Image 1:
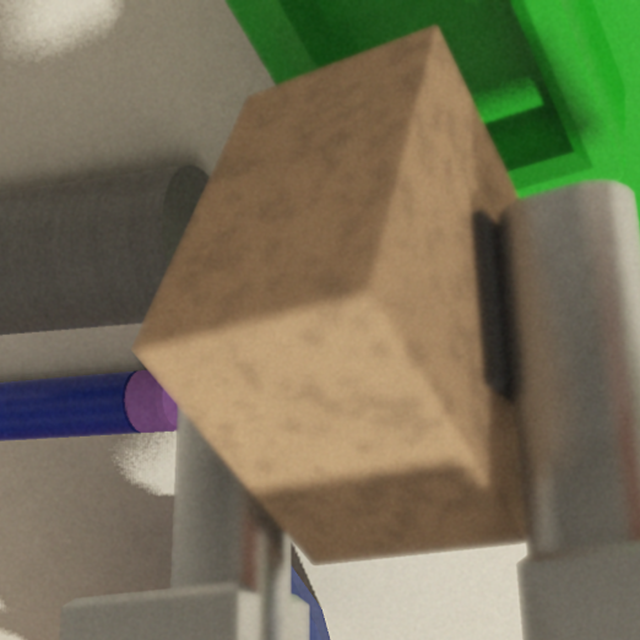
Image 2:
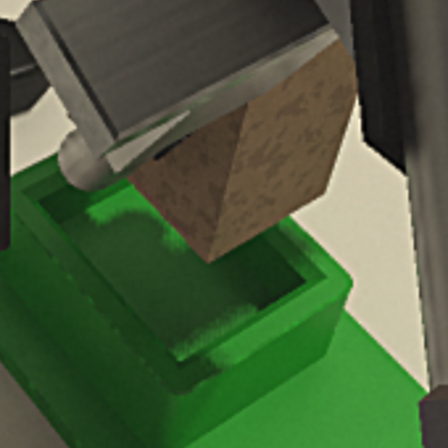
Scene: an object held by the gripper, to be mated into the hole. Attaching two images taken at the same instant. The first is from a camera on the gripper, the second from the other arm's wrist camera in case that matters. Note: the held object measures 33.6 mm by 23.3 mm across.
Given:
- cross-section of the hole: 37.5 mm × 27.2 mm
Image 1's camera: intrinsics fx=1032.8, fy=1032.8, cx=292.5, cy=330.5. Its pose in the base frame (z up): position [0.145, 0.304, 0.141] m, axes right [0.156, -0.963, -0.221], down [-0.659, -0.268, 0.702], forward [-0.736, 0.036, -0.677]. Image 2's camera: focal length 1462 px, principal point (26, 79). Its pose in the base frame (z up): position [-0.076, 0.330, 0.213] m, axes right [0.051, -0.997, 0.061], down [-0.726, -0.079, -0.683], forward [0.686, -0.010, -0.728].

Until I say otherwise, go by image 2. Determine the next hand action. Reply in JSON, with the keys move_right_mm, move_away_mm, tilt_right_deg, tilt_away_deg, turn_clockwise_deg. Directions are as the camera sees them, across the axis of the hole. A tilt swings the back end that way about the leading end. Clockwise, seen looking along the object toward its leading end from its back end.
{"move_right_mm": -0.7, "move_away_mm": 0.6, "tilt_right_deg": 0, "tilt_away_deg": 0, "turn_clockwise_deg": 0}
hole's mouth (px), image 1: (423, 79)
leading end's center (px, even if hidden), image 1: (403, 179)
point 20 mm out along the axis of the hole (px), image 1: (400, 170)
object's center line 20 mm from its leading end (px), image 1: (374, 295)
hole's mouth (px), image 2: (171, 233)
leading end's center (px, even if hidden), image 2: (193, 156)
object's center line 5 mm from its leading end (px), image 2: (198, 134)
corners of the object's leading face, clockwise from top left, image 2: (70, 118), (180, 62), (320, 195), (207, 262)
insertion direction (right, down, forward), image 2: [-0.06, 0.68, 0.73]
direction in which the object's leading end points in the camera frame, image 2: [-0.06, 0.68, 0.73]
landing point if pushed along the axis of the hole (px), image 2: (175, 237)
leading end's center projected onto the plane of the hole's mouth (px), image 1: (426, 84)
